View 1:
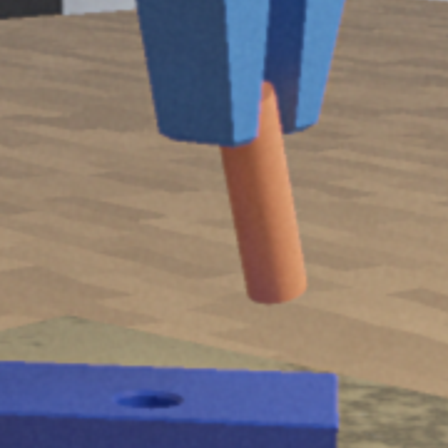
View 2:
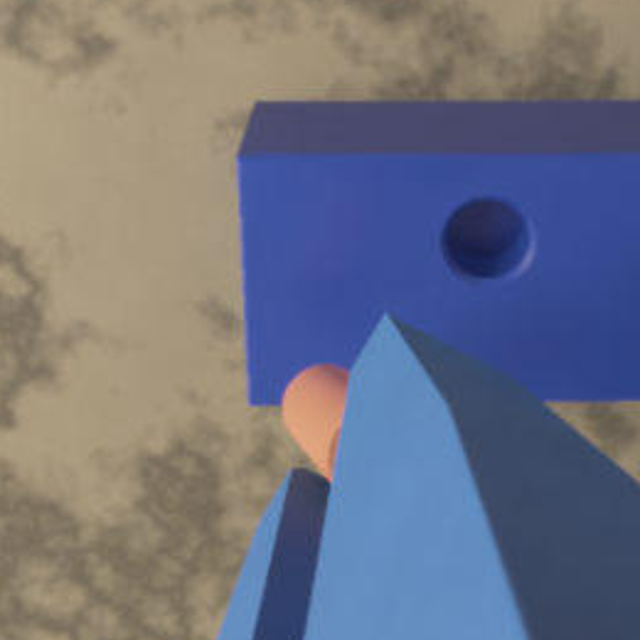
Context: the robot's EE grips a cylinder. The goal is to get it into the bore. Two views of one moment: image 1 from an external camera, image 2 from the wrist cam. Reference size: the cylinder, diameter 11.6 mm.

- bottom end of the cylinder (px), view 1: (276, 288)
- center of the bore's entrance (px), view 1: (147, 399)
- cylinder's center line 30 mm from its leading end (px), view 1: (251, 150)
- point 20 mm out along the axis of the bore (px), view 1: (150, 295)
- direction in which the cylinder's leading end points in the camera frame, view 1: [0.23, 0.82, 0.53]
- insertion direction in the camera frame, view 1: [0.00, 0.96, 0.28]
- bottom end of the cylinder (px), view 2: (325, 407)
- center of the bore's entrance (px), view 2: (489, 241)
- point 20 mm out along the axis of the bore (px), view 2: (499, 292)
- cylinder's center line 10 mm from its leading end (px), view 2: (336, 417)
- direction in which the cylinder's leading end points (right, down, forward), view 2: [-0.23, -0.04, 0.97]
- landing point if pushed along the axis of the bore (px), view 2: (330, 352)
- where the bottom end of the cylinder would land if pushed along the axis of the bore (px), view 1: (272, 381)

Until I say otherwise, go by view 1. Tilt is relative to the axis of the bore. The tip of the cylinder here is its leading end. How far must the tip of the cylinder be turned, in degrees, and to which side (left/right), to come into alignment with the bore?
11 degrees, left

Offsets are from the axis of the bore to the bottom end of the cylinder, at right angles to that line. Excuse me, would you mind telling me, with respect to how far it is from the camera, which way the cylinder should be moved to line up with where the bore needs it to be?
Nearer the camera

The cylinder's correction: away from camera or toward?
Toward the camera.

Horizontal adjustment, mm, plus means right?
-23.7 mm

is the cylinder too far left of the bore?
no

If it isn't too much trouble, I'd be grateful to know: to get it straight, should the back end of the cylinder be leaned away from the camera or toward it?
Away

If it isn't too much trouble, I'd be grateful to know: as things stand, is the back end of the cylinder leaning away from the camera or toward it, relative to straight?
Toward
